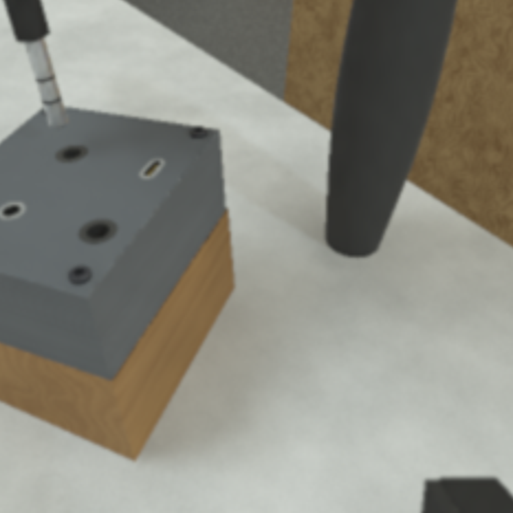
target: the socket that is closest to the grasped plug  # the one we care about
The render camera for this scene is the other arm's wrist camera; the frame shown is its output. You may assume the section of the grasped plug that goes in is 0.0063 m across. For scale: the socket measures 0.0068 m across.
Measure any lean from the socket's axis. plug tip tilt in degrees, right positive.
2
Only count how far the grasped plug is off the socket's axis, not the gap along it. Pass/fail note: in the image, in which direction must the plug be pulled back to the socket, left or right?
Right
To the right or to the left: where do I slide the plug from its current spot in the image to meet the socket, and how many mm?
To the right, 1.5 mm
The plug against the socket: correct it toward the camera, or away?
toward the camera
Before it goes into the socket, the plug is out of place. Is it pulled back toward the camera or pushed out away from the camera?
Pushed out
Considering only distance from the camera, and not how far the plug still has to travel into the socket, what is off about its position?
It is too far from the camera
